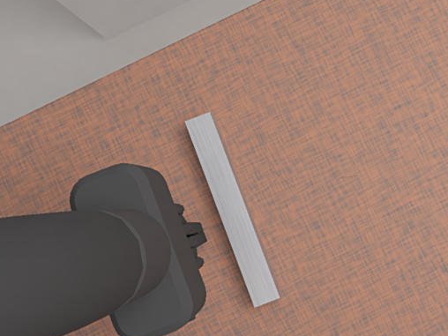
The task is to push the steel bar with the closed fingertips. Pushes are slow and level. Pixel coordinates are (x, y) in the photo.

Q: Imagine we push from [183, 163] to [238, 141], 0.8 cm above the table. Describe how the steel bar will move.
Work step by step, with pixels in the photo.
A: In the photo, it goes mostly right.
The center of mass is at [234, 208].
The push's line passes above the center of mass.
Pushing right, above the center of mass, turns it clockwise.
Answer: It slides, and turns clockwise by about 25° (seen from above).
